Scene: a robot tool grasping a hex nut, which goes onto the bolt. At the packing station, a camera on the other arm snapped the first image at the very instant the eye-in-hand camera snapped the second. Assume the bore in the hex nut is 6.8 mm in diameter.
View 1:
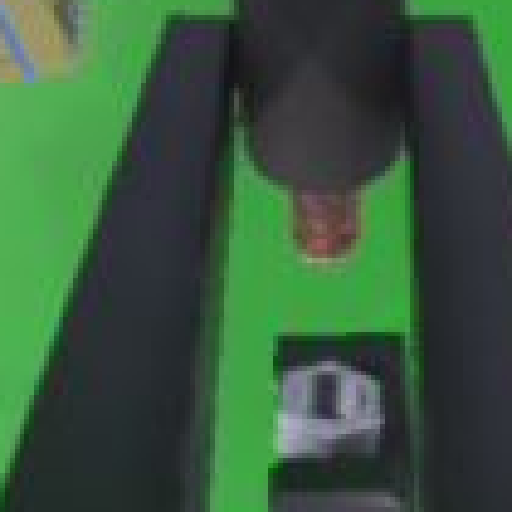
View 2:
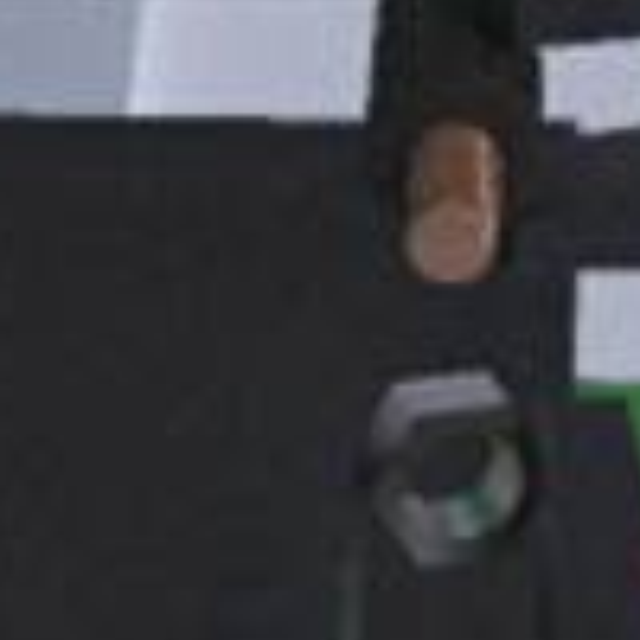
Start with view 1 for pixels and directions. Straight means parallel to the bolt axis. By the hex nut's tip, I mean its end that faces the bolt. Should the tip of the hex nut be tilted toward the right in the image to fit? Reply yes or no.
no
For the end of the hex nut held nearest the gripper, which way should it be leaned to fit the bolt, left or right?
right
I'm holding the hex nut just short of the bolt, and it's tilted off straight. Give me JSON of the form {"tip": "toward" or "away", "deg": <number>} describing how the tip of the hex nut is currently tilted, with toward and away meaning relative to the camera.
{"tip": "away", "deg": 15}
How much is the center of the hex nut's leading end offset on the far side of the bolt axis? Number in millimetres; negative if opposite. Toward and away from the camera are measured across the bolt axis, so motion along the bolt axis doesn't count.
+0.1
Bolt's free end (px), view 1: (325, 236)
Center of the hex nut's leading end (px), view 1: (331, 396)
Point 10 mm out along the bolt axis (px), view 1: (326, 302)
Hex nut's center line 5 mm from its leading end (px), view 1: (325, 434)
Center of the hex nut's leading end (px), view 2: (441, 450)
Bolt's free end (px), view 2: (450, 246)
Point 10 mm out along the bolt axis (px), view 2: (448, 317)
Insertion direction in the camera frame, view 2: [0.02, -0.33, 0.94]
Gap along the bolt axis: 26.0 mm
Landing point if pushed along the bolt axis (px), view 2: (448, 248)
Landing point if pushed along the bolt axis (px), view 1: (327, 235)
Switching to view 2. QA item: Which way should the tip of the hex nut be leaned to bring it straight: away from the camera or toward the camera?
The tip should be leaned 8° toward the camera.
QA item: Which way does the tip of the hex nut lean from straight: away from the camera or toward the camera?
The tip leans 8° away from the camera.
